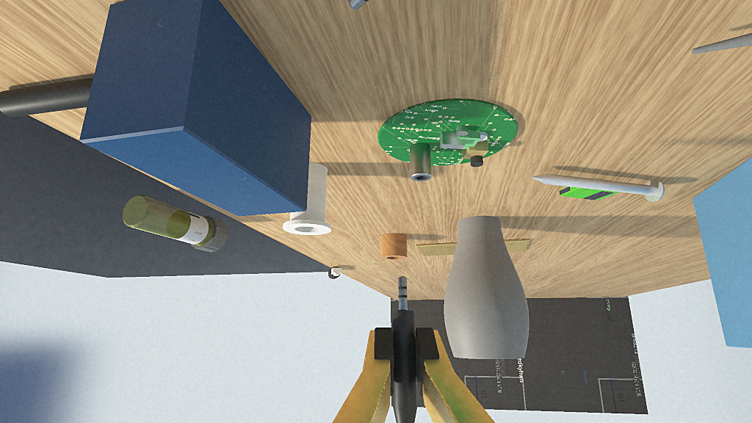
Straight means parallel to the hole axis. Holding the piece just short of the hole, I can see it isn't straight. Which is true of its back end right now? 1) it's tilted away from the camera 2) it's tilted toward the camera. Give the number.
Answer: 2
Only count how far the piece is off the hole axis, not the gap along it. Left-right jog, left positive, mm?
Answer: -9 mm
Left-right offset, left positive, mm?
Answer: 9 mm
